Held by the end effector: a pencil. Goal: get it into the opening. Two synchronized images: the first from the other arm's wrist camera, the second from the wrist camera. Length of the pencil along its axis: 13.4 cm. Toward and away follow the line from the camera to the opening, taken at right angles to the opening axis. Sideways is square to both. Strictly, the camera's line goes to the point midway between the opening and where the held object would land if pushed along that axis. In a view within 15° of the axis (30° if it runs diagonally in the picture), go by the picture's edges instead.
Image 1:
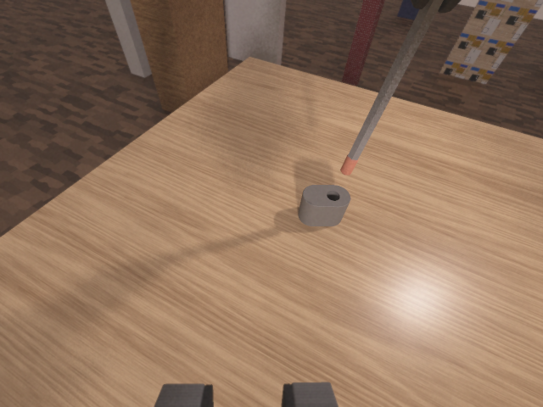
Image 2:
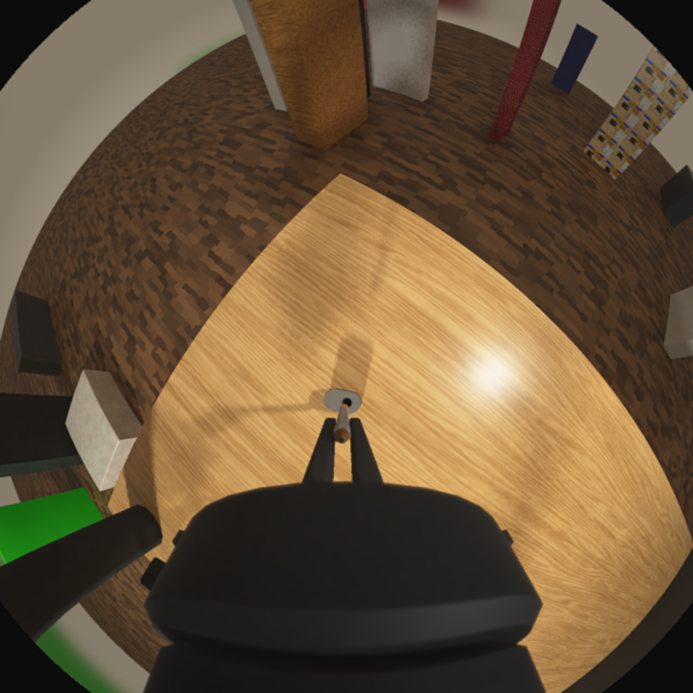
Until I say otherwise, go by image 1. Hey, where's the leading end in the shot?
(345, 172)

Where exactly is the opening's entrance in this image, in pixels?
(333, 195)

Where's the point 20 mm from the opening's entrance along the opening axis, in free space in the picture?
(340, 176)

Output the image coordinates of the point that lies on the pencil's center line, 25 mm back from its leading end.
(361, 141)

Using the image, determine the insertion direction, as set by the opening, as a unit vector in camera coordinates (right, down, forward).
[-0.06, 0.62, 0.78]

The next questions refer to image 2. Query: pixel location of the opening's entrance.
(346, 402)

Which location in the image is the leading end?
(344, 408)

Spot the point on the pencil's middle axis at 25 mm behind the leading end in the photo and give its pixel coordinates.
(343, 411)

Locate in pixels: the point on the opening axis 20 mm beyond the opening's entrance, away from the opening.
(344, 404)

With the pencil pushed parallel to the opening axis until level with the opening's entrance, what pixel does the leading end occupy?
(347, 405)

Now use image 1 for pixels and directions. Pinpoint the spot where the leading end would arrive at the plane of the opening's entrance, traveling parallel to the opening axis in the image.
(335, 198)

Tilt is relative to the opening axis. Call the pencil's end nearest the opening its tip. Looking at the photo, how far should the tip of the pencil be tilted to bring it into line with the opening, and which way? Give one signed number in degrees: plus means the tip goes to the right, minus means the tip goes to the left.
5°

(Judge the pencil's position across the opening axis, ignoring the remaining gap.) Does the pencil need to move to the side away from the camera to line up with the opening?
Yes

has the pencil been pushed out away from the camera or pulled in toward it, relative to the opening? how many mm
pulled in toward the camera, 2 mm

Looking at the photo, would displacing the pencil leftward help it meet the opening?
Yes

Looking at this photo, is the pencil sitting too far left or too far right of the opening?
It's sitting too far right.

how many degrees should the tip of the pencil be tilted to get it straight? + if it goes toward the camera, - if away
-3°
